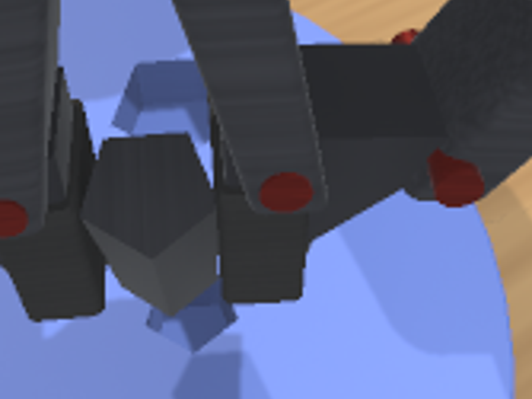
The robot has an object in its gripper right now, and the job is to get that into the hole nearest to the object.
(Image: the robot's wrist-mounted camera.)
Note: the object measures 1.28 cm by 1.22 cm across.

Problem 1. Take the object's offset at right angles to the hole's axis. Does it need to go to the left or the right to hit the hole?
right
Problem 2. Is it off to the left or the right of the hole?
left
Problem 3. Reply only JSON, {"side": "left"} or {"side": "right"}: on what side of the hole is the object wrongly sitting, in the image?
{"side": "left"}
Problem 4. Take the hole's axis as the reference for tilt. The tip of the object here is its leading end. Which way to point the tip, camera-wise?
Toward the camera.
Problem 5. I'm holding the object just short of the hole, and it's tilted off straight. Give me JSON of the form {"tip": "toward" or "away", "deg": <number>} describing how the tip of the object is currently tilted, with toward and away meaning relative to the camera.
{"tip": "away", "deg": 15}
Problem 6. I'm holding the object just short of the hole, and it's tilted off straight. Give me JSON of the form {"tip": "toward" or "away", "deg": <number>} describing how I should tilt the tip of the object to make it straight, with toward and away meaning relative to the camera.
{"tip": "toward", "deg": 15}
